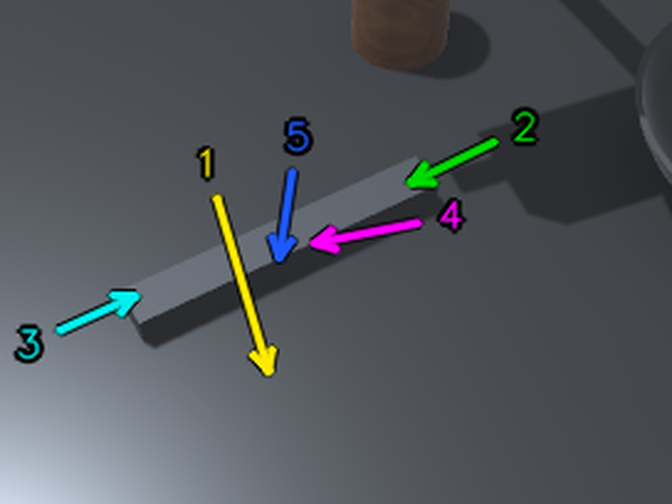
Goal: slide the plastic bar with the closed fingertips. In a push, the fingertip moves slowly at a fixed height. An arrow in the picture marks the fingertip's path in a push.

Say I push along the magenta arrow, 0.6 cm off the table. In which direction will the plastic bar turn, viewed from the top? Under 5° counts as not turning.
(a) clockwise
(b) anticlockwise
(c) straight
b
